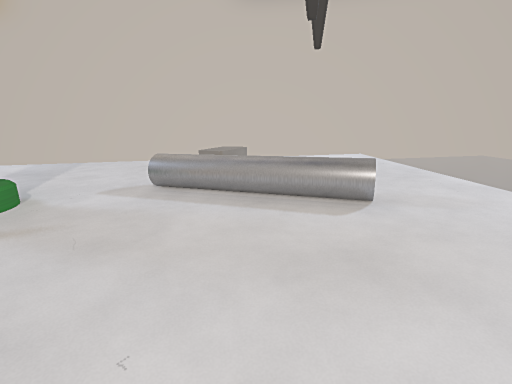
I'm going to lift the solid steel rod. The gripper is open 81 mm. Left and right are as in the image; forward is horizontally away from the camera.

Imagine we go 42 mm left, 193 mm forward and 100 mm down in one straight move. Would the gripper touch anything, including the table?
No
